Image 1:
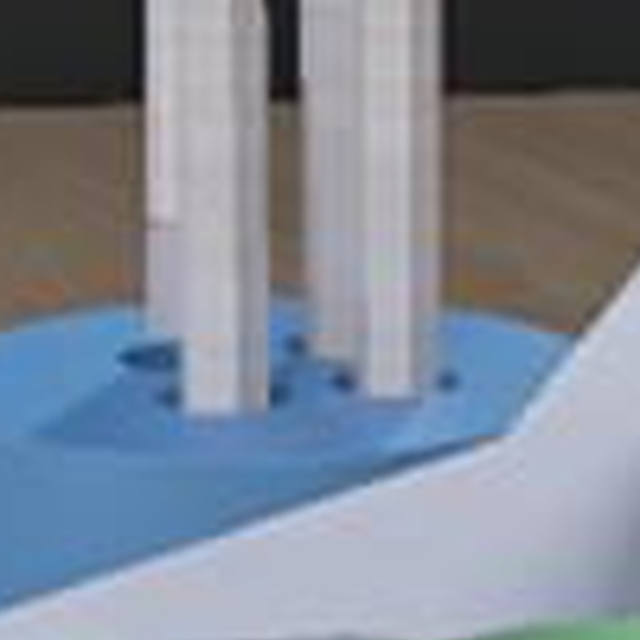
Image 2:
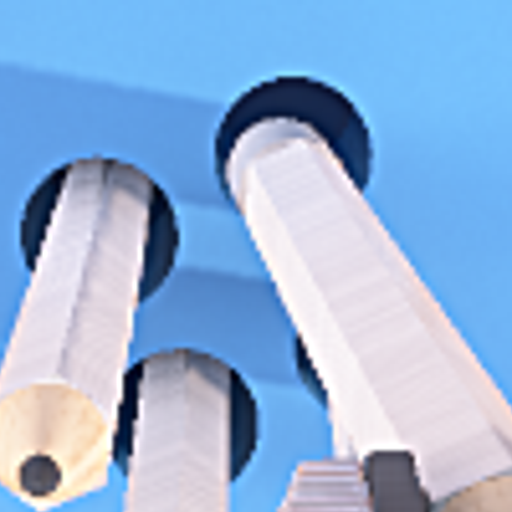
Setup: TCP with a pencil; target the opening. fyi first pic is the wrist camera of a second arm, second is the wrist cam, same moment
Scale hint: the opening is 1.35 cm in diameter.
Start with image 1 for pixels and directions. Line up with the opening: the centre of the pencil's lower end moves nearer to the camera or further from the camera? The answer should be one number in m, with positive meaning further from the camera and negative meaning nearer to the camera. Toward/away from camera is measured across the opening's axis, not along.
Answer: 0.0013
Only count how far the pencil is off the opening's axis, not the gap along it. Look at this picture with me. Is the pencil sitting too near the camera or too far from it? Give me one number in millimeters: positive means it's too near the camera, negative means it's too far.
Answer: +1.3 mm
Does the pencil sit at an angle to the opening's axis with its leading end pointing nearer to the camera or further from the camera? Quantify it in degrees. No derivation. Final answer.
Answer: nearer, 4°
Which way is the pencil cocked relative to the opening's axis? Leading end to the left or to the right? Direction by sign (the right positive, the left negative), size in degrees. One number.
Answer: -1
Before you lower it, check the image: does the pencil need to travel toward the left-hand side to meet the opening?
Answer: Yes
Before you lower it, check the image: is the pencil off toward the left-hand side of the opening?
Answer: No
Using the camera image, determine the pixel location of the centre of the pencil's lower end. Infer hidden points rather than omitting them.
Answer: [189, 343]
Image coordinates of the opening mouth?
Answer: [182, 356]
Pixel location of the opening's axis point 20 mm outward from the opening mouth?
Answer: [178, 173]
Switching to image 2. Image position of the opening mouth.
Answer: [293, 156]
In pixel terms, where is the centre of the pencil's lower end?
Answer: [279, 169]
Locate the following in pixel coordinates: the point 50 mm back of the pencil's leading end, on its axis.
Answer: [344, 279]
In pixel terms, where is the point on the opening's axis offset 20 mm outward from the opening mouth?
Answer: [297, 191]
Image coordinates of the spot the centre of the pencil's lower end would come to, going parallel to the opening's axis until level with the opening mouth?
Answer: [279, 166]
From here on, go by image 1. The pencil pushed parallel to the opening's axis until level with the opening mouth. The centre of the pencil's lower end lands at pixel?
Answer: [189, 359]
